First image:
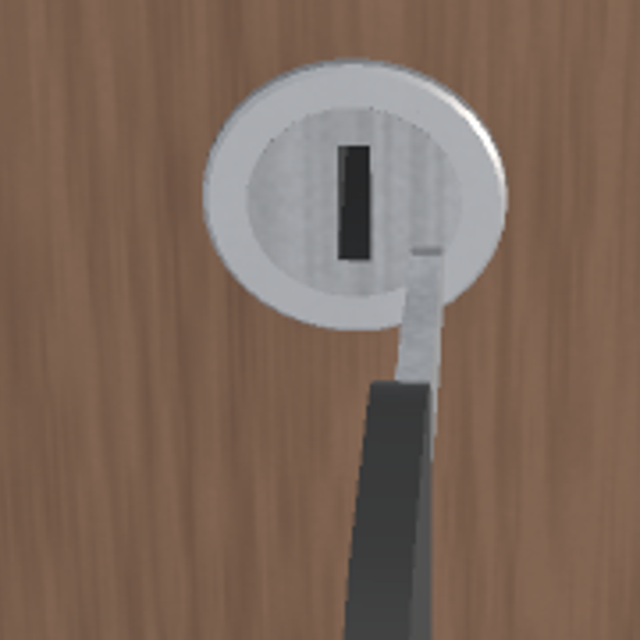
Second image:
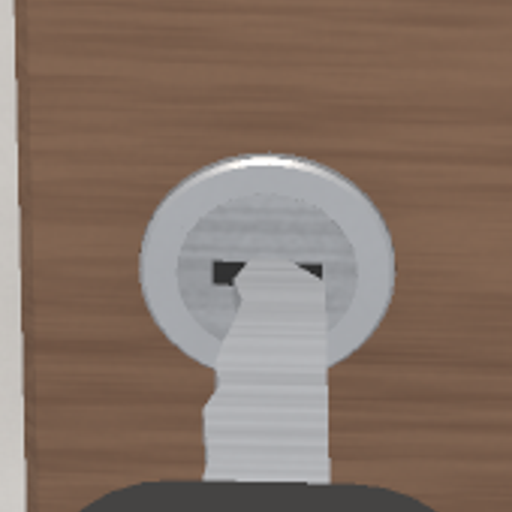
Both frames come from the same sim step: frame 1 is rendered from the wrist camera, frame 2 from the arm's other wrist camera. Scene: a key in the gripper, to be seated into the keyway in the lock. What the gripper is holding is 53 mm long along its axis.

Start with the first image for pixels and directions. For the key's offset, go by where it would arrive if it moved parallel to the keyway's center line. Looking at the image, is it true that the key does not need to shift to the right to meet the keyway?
Yes
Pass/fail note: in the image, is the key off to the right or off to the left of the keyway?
Off to the right
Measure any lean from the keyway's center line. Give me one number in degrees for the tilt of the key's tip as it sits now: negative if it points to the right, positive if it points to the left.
-2°
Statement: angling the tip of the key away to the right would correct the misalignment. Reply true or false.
false
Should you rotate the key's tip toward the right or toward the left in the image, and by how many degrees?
Toward the left, 2°
